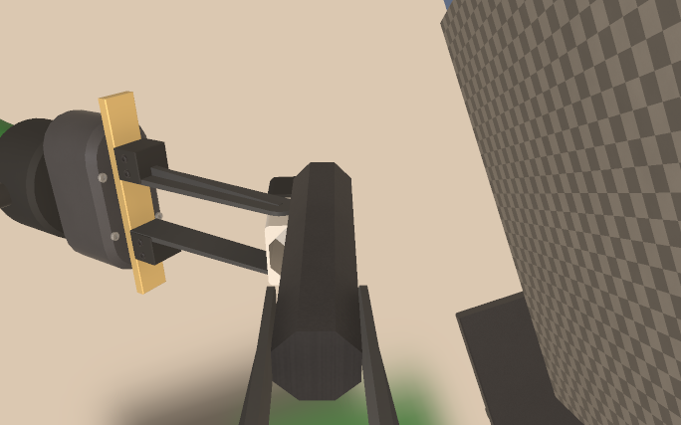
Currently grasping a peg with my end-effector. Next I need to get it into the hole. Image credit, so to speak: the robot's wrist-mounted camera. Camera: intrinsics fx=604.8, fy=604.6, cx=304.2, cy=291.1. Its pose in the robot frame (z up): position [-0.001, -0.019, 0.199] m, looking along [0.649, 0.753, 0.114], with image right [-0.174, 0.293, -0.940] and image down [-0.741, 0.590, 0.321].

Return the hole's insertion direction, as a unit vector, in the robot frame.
[0.93, 0.36, -0.07]

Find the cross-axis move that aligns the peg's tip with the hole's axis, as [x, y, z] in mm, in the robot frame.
[-8.9, 26.7, 20.2]

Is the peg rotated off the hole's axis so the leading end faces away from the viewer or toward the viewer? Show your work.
If it were straight, the peg would be seen about 20° from end-on
It's seen about 24° from end-on
Its tail end leans 24 - 20 = 4° away from the viewer, so its leading end points toward the viewer
Answer: toward

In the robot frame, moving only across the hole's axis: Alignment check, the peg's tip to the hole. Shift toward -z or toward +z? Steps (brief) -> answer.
Move to the right ≈ -9.5 mm, along [-0.19, 0.29, -0.94]
Move away from the viewer ≈ 33.3 mm, along [-0.32, 0.89, 0.34]
z: -9.5 × -0.94 + 33.3 × 0.34 = 20.3 mm
Answer: +z

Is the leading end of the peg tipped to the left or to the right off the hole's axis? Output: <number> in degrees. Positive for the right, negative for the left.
2

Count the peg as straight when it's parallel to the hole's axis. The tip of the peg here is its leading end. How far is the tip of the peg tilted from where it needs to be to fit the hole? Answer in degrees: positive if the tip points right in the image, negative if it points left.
+2°

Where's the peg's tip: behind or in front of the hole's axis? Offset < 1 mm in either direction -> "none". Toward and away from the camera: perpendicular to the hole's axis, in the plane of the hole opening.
in front

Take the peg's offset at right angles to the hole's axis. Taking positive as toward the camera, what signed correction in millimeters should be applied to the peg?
-33.3 mm

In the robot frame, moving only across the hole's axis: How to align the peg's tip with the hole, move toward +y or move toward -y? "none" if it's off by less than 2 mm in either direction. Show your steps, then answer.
Move to the right ≈ -9.5 mm, along [-0.19, 0.29, -0.94]
Move away from the viewer ≈ 33.3 mm, along [-0.32, 0.89, 0.34]
y: -9.5 × 0.29 + 33.3 × 0.89 = 26.9 mm
Answer: +y

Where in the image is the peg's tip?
[322, 189]

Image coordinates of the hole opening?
[299, 255]

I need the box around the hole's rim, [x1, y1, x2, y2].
[268, 227, 329, 282]

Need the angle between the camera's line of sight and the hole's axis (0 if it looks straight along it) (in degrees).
26

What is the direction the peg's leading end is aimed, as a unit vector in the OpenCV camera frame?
[0.04, -0.55, 0.83]

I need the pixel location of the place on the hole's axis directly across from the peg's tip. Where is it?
[299, 261]

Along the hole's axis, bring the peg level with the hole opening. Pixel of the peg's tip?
[322, 184]

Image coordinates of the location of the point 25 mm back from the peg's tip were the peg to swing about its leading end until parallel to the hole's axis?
[323, 212]
